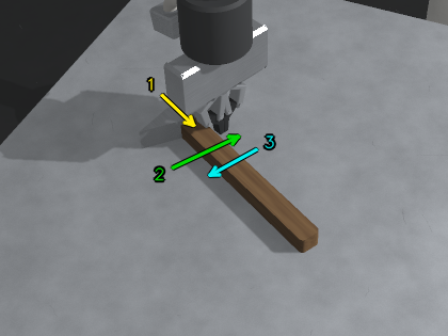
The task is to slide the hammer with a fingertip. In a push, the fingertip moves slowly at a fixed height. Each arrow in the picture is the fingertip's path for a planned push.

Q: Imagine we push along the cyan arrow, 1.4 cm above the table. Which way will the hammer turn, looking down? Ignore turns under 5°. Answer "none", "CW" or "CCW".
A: CW
